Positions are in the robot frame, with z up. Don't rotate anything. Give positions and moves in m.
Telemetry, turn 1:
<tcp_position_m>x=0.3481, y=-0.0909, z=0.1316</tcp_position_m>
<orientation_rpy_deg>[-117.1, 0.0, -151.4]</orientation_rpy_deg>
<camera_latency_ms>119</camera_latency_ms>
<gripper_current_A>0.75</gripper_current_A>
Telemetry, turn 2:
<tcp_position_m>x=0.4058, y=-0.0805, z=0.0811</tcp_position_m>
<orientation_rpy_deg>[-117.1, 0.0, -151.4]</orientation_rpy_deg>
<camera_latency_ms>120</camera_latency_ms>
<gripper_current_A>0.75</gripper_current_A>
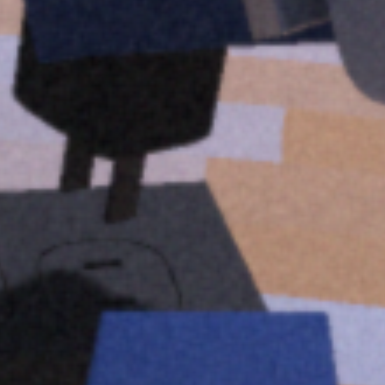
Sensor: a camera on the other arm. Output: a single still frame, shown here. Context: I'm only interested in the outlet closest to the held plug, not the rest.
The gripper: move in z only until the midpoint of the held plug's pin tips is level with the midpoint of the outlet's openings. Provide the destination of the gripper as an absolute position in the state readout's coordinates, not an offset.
x=0.4058, y=-0.0805, z=0.0648
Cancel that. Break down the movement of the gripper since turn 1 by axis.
x=0.0577, y=0.0104, z=-0.0505
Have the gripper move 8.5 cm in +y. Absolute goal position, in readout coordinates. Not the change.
x=0.4058, y=0.0045, z=0.0811
